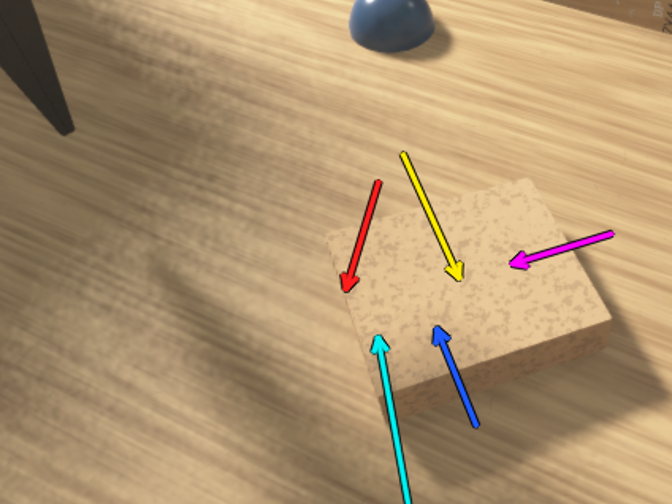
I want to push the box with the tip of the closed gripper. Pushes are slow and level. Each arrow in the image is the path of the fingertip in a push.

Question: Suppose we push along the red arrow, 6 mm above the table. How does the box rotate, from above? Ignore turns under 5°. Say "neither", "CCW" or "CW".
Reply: CCW
